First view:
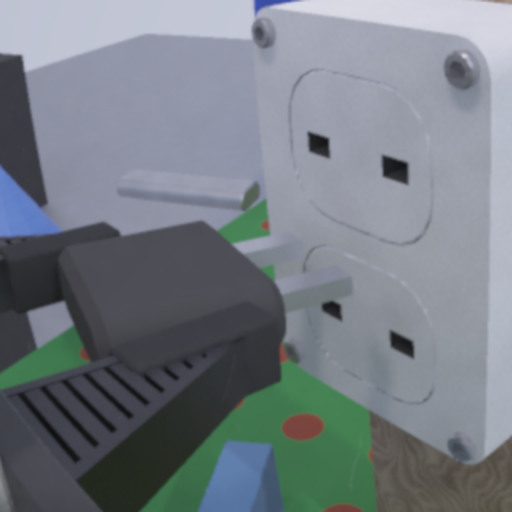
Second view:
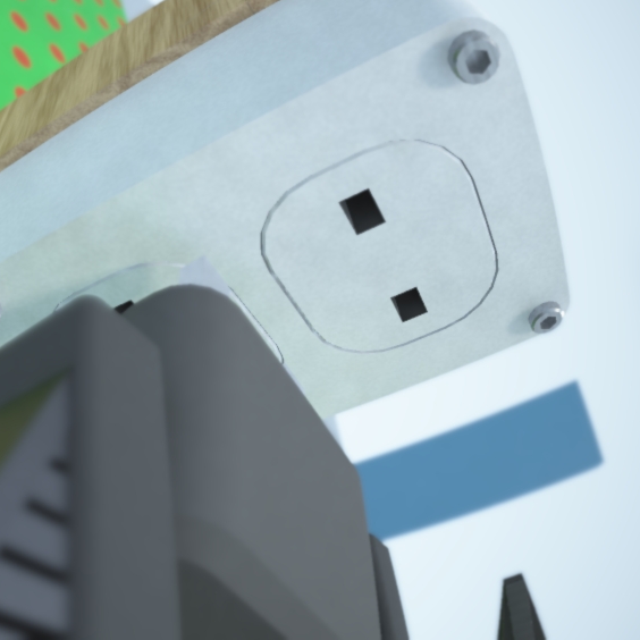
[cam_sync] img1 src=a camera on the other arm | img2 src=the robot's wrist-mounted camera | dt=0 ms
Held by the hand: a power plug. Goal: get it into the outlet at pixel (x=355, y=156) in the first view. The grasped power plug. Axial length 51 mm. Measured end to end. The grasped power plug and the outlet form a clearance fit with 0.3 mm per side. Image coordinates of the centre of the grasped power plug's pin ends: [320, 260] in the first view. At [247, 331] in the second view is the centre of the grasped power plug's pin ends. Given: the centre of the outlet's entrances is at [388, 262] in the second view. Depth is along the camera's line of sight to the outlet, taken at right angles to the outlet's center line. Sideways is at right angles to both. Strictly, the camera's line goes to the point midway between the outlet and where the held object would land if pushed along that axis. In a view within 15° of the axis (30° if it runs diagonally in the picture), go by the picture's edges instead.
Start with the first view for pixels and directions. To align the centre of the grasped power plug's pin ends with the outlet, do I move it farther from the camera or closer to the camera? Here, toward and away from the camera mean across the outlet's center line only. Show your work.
The first view: tip at [320, 260], outlet at [355, 156]
The second view: tip at [247, 331], outlet at [388, 262]
Let g be the gap along the axis, d the offset away from the first view's camera, and s the offset downward in the first view
s ≈ 16.6 mm
In the first view it looks 14.3 mm out along the axis: 0.78 g + 0.63 d - 0.04 s = 14.3
In the second view it looks 2.6 mm out along the axis: 0.72 g - 0.56 d + 0.41 s = 2.6
Solving: g = 6.4 mm, d = 15.8 mm
So: closer
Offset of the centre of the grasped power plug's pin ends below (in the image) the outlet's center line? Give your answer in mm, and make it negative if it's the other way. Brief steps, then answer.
Tip at [320, 260], outlet at [355, 156]
Gap along the axis ≈ 6.6 mm
Pushed straight in, it lands at [343, 249]
Its miss has a component of 81.2 px down in the image
Scale that way ≈ 4.89 px/mm
Offset = 81.2 / 4.89 = 16.6 mm
So: 16.6
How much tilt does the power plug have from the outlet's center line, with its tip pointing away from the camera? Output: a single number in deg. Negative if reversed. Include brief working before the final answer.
If it were straight, the power plug would be seen about 56° from end-on
It's seen about 66° from end-on
Its rear end leans 66 - 56 = 10° farther from the camera, so its tip points closer to the camera
So: -10
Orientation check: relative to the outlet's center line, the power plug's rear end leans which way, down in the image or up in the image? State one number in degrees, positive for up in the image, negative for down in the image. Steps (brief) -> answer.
Tip at [320, 260]
50 mm back along its center line: [83, 315]
If it were straight, that would be at [107, 357]
The difference has a component of 46.3 px up in the image
At about 5.59 px/mm, that's 46.3 / 5.59 = 8.3 mm
Its rear end leans asin(8.3 / 50) = 10° that way, so its tip points down in the image
So: 10
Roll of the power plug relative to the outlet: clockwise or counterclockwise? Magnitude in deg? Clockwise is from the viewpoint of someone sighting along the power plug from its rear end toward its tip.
counterclockwise, 3°
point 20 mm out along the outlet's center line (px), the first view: [274, 186]
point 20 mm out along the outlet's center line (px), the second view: [422, 369]
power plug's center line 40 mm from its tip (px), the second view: [248, 564]
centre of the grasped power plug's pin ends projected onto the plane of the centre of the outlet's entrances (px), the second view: [243, 298]
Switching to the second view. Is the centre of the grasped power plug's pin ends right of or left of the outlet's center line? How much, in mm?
left, 22.9 mm
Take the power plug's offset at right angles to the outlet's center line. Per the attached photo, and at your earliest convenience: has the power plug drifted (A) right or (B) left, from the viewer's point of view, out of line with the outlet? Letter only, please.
B
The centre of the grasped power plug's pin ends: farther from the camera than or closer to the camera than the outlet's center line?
farther
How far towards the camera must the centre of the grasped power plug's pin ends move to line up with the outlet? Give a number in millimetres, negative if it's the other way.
0.6
